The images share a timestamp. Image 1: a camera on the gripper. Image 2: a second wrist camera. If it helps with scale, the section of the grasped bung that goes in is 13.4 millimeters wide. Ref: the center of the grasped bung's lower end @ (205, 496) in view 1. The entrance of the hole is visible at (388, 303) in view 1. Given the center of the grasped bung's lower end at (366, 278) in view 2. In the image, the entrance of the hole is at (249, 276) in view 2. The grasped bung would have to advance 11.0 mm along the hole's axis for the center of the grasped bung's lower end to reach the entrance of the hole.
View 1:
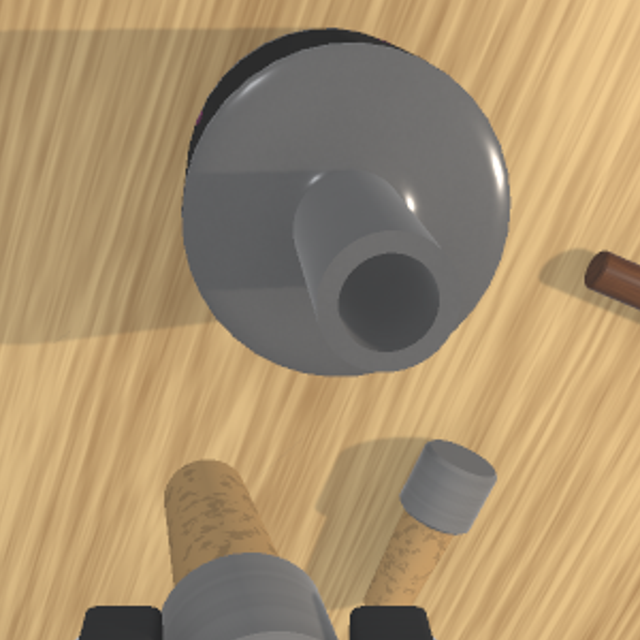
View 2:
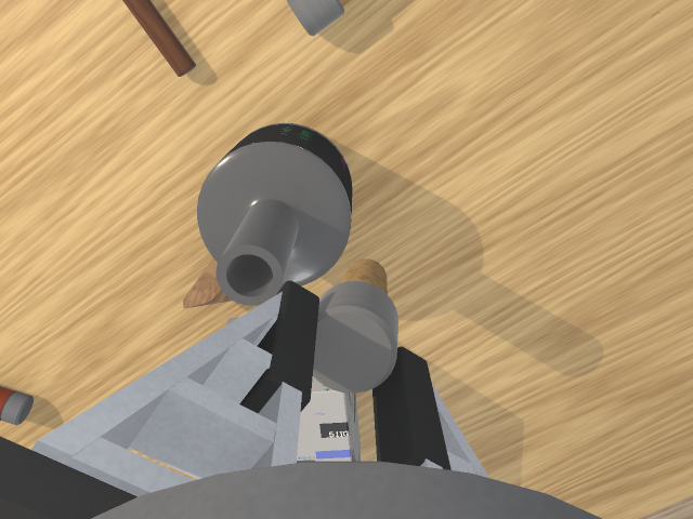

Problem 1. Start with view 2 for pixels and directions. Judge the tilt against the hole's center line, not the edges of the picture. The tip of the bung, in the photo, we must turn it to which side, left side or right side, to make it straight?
left

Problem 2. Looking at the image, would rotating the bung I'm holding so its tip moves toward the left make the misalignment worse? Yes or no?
No

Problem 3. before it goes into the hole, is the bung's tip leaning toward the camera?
no

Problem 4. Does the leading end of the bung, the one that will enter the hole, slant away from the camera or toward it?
away

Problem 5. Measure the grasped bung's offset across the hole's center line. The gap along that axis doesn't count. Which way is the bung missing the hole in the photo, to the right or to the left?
It's missing it to the right.

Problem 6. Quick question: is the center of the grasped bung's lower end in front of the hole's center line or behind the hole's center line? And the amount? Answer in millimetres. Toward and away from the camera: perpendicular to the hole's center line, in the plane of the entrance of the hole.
12.0 mm in front

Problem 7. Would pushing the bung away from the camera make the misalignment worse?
No
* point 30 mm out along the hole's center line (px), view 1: (429, 382)
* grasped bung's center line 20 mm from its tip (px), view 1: (228, 576)
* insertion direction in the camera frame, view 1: [-0.04, -0.45, 0.89]
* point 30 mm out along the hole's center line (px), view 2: (226, 327)
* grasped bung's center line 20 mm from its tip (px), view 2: (359, 305)
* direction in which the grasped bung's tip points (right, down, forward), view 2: [0.11, -0.29, 0.95]
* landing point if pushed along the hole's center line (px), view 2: (365, 262)
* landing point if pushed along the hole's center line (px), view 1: (205, 462)

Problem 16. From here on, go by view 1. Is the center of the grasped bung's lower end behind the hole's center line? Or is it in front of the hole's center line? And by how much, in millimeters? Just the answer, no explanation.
17.9 mm behind
